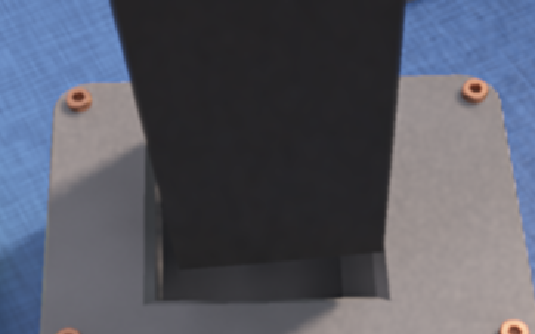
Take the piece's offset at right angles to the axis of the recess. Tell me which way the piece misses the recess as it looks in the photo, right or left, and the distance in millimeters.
Right, 2.2 millimeters

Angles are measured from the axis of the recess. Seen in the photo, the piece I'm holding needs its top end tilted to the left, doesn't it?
No

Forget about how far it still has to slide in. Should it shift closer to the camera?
Yes
